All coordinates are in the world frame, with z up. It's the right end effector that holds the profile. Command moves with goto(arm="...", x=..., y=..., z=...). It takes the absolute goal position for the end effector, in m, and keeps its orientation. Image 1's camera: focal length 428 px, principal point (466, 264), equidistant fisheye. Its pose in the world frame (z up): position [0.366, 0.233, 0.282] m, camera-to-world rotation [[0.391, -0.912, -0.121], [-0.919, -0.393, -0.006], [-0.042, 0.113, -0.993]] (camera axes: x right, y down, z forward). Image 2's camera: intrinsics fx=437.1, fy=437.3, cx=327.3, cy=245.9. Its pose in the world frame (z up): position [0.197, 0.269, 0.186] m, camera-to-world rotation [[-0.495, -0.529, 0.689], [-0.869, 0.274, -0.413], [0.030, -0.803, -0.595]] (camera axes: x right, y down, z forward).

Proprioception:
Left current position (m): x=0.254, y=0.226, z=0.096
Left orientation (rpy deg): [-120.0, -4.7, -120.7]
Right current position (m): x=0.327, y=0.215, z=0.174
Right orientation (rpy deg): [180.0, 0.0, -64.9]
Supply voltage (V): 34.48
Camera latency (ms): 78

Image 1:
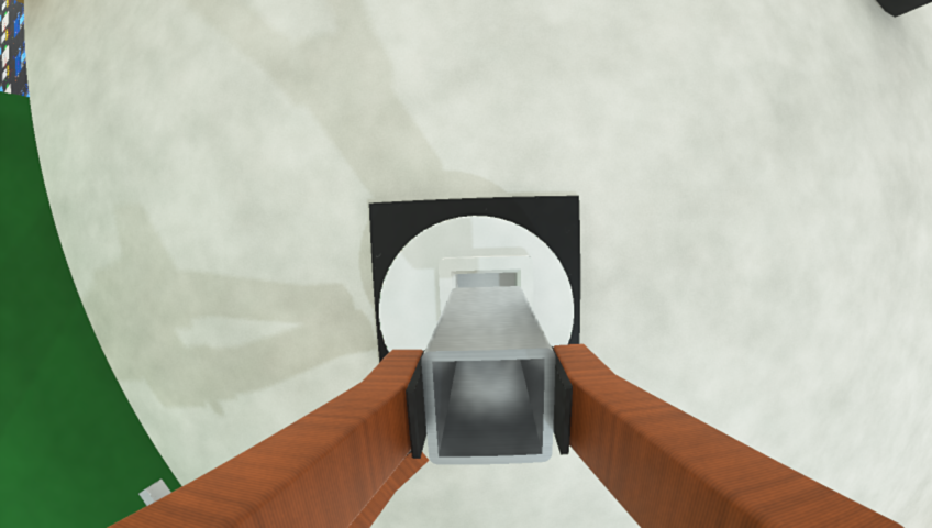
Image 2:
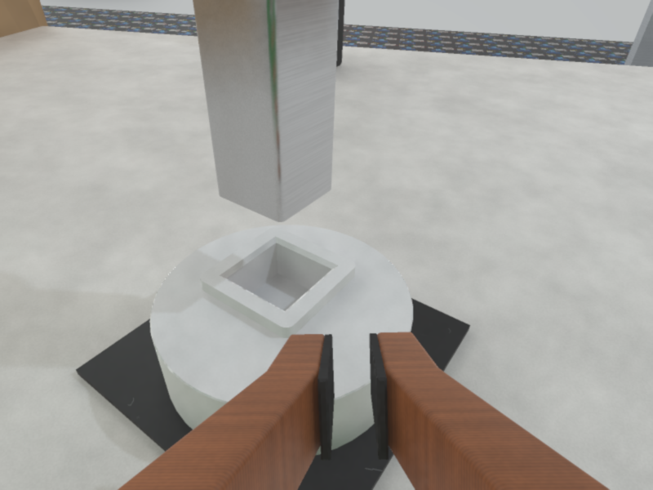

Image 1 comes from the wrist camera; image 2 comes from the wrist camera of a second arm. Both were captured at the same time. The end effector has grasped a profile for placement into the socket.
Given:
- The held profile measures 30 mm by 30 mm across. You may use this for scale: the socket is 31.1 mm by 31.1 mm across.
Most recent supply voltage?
34.48 V
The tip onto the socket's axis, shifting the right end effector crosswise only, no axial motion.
goto(arm="right", x=0.327, y=0.215, z=0.174)
